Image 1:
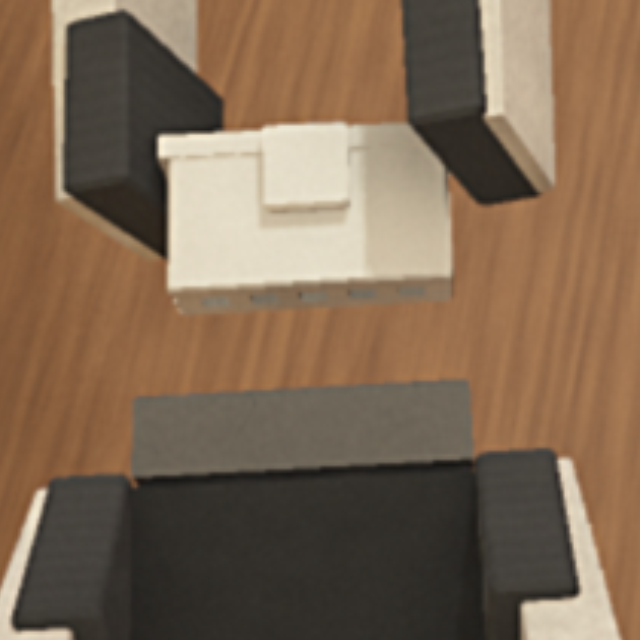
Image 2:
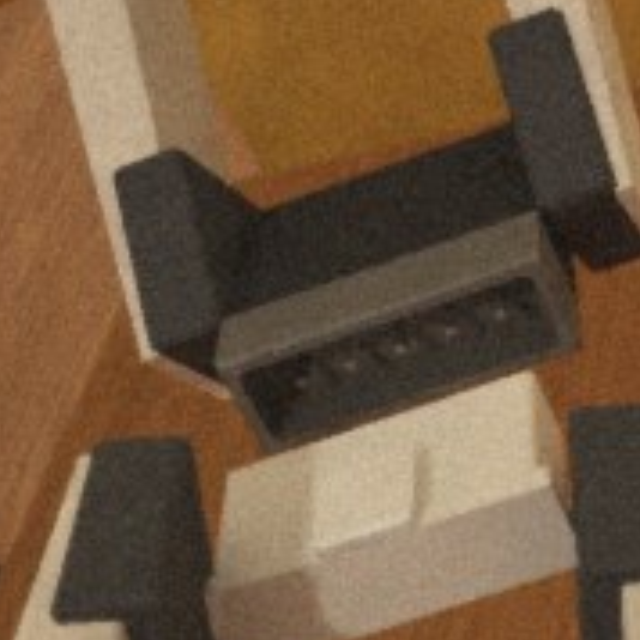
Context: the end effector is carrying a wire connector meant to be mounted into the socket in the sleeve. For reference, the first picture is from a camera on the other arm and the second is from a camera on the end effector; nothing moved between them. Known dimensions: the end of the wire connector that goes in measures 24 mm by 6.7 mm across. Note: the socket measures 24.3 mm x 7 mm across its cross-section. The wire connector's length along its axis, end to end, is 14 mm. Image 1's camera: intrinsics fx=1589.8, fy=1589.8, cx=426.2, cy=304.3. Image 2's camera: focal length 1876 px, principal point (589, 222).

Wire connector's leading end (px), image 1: (313, 296)
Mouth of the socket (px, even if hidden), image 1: (306, 402)
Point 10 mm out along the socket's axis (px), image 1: (303, 288)
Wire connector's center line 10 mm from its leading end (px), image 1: (310, 188)
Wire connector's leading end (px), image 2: (394, 453)
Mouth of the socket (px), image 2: (399, 359)
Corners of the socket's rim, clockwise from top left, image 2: (235, 374), (530, 273), (562, 344), (274, 442)
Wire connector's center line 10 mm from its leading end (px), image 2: (391, 542)
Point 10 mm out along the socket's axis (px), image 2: (396, 437)
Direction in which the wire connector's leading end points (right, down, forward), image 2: [-0.07, -0.50, 0.86]
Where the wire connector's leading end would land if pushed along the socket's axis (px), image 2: (397, 377)
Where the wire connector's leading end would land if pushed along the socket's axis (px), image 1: (317, 406)
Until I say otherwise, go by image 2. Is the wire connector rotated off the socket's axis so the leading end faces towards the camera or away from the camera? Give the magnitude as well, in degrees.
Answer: 0 degrees
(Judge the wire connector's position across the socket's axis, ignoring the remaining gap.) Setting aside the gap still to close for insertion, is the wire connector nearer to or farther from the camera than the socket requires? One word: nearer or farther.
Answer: farther
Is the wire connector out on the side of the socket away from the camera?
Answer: Yes
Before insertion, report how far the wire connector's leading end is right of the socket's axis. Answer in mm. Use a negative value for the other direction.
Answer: 0
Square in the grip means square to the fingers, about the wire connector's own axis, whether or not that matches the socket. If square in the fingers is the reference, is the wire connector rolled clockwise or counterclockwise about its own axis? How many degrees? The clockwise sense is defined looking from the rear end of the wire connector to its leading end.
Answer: Counterclockwise, 18 degrees
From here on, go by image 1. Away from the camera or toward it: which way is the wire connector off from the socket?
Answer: away
